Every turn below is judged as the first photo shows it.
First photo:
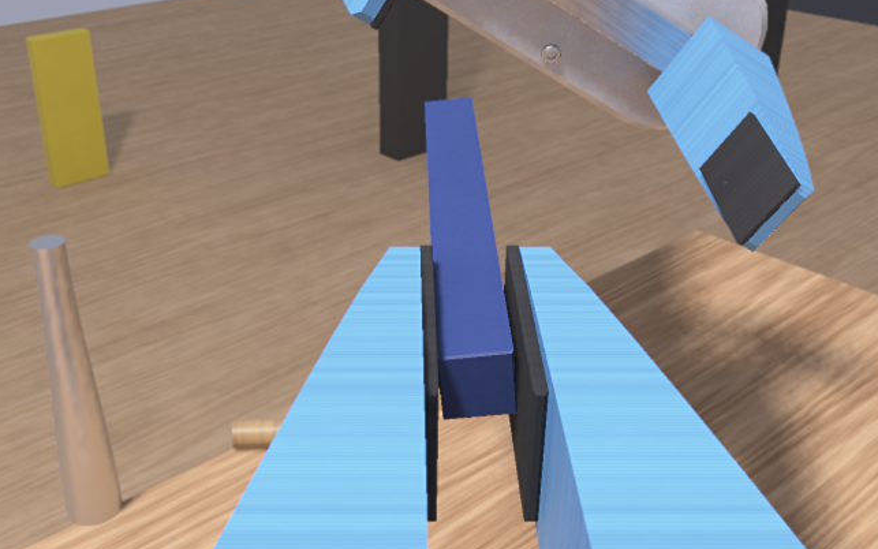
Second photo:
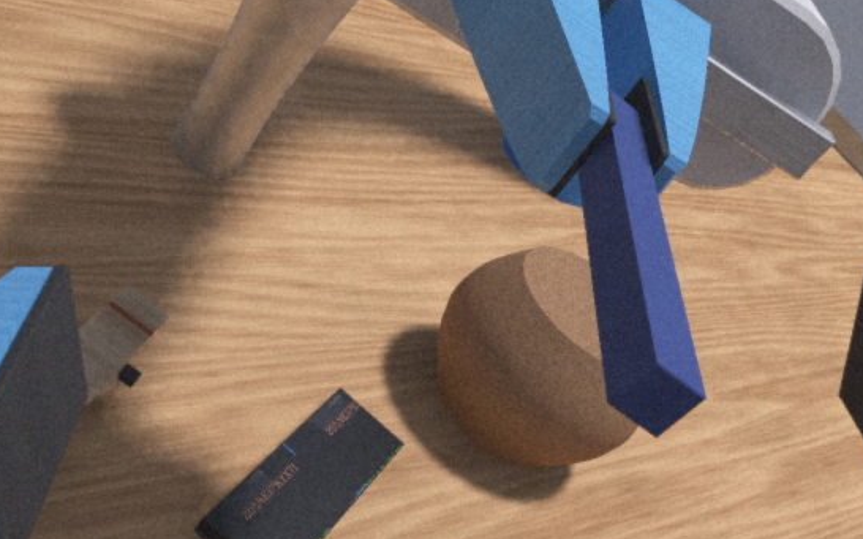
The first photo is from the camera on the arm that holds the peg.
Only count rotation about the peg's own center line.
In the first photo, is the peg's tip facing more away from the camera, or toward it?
Away
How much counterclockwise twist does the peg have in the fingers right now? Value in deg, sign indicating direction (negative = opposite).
6
